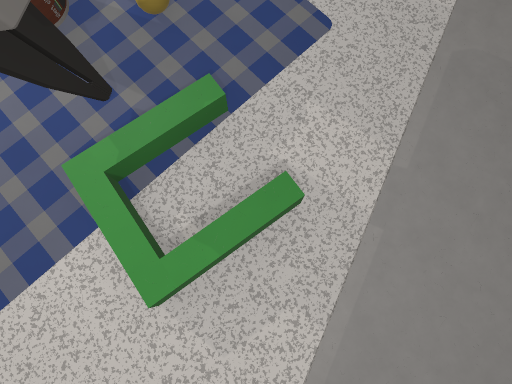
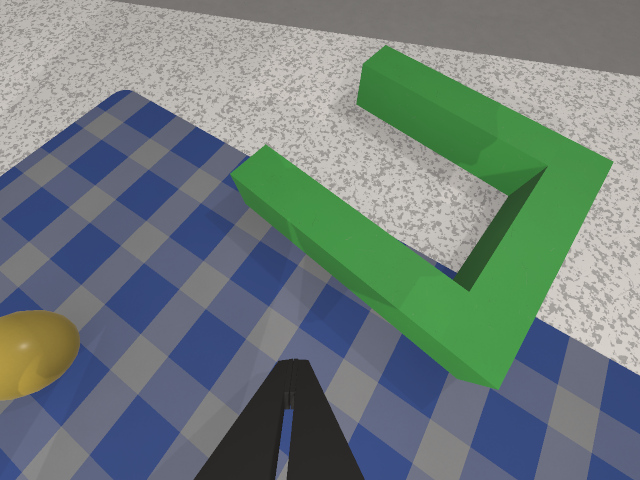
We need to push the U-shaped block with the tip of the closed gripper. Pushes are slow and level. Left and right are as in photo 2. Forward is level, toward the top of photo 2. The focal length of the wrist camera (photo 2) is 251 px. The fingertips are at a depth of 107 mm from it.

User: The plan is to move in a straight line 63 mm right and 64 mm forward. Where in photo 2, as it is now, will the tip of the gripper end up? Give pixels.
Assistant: (420, 228)

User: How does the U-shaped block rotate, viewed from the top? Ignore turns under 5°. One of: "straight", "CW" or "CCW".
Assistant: straight
